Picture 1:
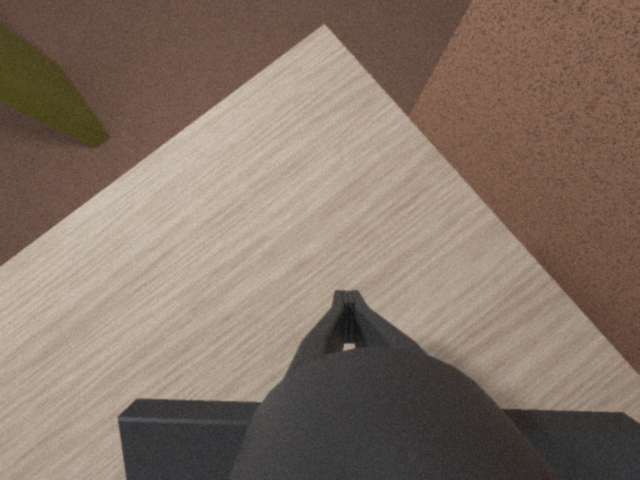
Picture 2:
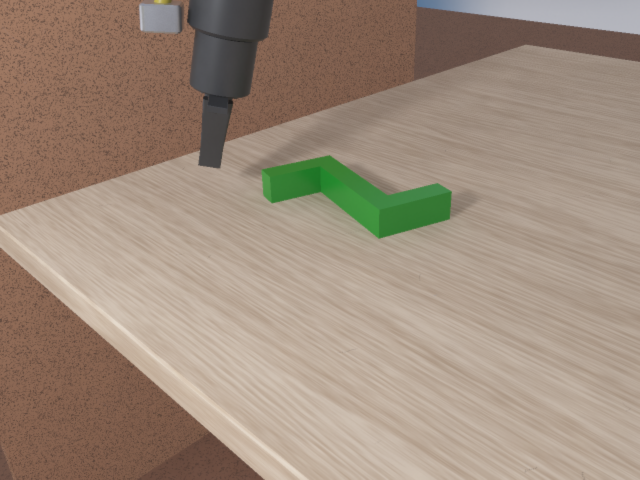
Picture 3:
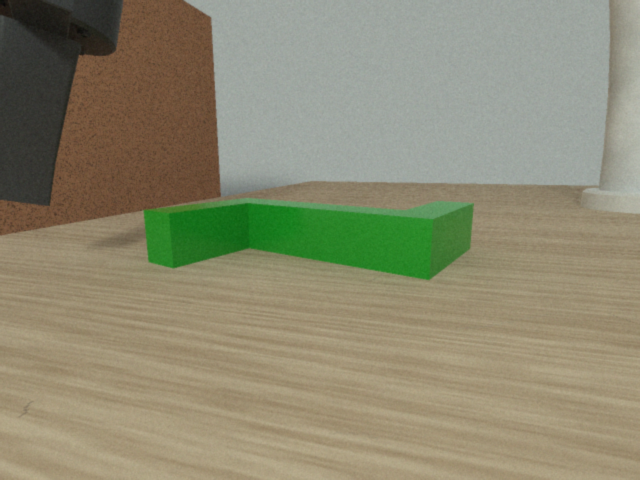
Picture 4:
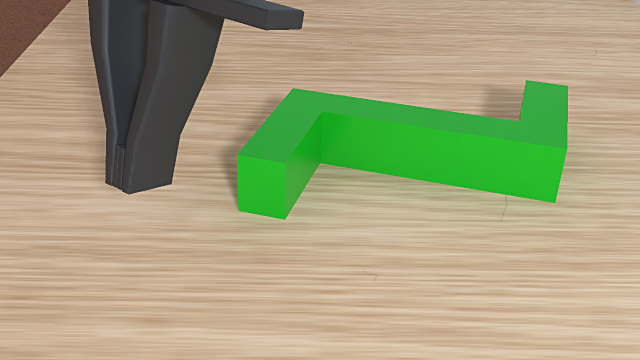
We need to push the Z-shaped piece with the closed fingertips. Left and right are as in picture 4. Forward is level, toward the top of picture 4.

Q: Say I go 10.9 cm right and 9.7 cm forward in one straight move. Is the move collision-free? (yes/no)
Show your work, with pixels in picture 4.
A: Path of the gripper's tip: (139, 183) to (402, 88)
Height above the table: 3.6 cm to 3.6 cm
Nothing is in the way.
Answer: yes
